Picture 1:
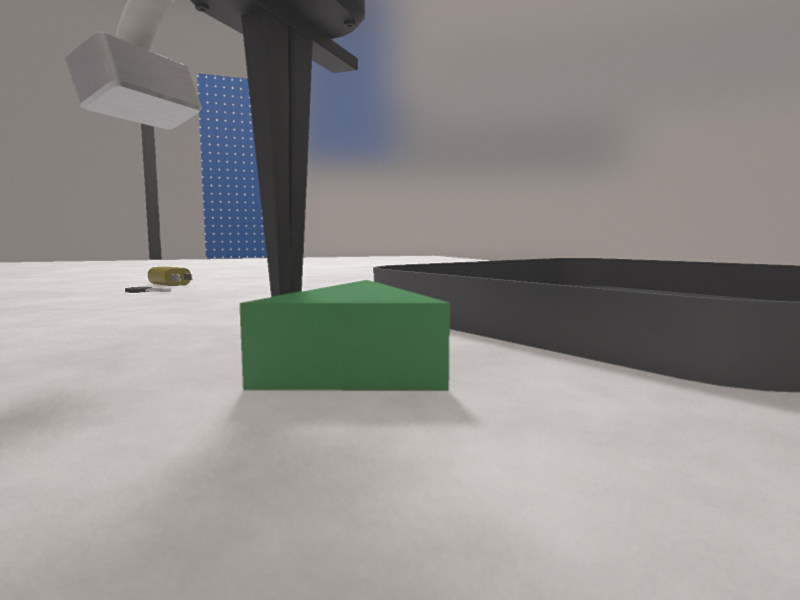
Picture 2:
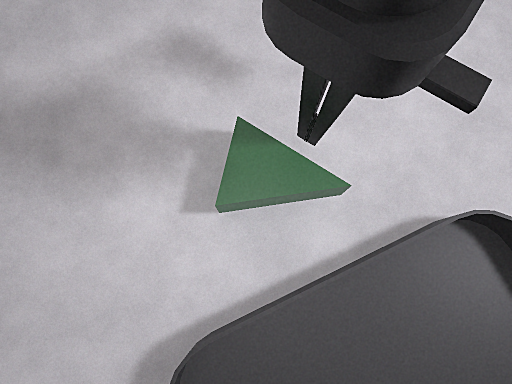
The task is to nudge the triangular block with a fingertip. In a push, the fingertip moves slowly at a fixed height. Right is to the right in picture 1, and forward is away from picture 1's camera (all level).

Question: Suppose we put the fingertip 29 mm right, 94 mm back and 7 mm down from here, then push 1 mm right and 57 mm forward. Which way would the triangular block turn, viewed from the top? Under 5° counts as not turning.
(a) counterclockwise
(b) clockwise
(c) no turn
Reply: c
